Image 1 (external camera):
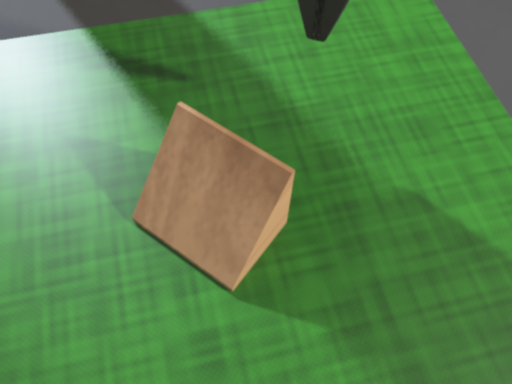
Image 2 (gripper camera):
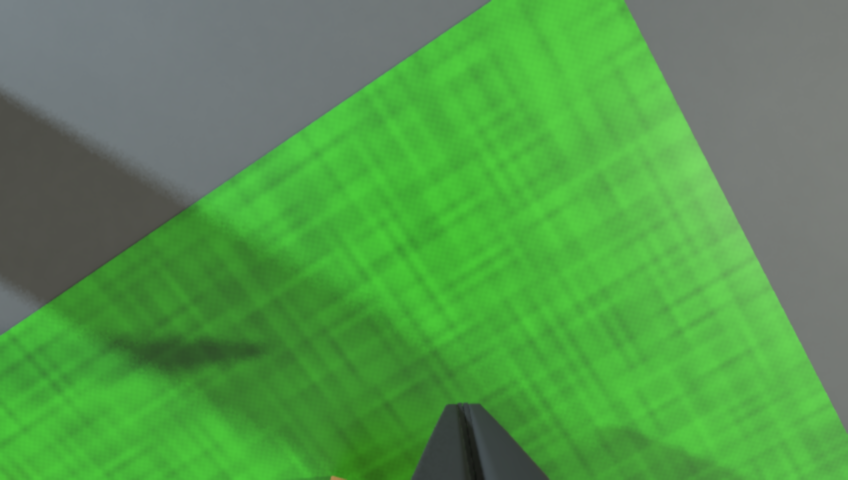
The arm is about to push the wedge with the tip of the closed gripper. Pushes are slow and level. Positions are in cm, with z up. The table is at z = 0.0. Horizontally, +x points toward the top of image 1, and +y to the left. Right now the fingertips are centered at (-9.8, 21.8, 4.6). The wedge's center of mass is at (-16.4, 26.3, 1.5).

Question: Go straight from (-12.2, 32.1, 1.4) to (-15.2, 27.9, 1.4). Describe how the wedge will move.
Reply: It slides along with almost no turn.
